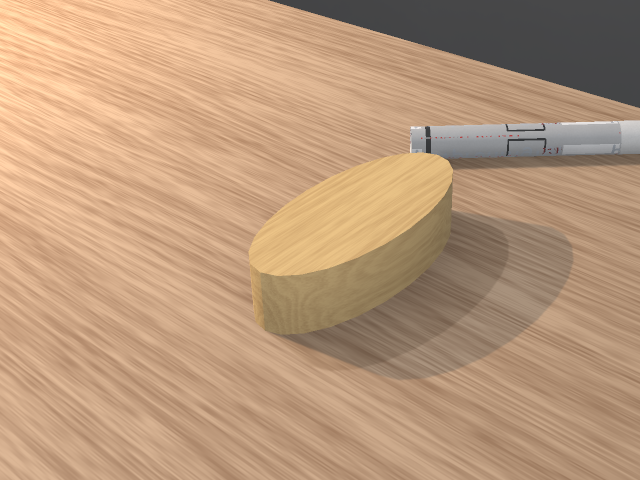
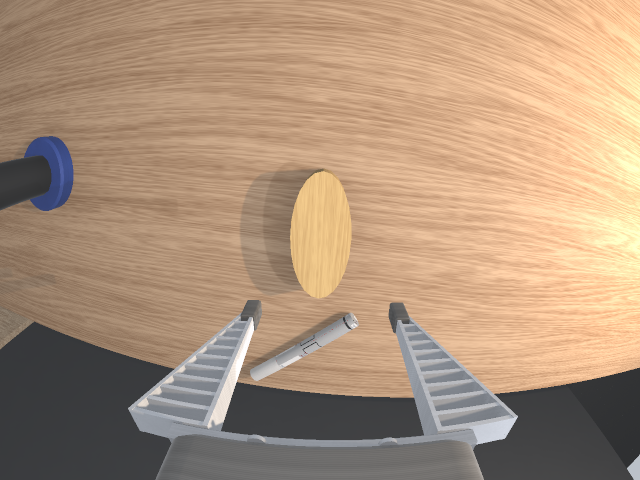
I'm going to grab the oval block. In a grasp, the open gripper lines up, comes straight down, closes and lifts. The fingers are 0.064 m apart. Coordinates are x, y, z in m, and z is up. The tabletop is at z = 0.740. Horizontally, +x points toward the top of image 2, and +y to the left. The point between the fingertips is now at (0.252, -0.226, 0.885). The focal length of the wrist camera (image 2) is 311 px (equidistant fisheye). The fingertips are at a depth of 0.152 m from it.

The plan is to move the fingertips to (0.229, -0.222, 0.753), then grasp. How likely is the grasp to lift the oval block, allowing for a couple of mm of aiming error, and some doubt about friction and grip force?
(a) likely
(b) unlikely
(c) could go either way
a

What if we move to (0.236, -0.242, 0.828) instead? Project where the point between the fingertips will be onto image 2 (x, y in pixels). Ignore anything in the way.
(349, 286)

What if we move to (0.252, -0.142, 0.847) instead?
(196, 274)

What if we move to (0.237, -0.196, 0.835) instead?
(280, 290)

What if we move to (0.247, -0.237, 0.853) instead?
(344, 289)

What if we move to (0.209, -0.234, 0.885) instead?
(338, 373)

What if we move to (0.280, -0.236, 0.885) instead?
(347, 256)

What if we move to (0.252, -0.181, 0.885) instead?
(236, 306)

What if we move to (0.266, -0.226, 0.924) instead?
(324, 333)
